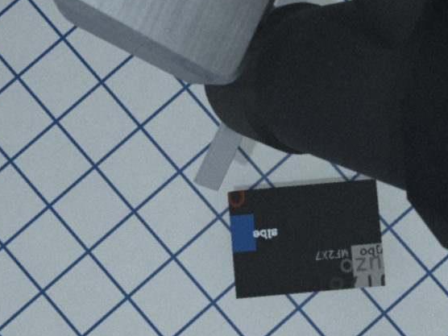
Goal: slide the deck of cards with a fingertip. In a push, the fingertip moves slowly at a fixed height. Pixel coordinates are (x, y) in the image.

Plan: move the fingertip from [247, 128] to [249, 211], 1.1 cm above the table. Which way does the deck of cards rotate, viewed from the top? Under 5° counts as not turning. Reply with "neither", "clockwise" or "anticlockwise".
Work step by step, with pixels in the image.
In the image, it goes mostly down.
The center of mass is at [306, 236].
The push's line passes left of the center of mass.
Pushing down, left of the center of mass, turns it counterclockwise.
Answer: anticlockwise
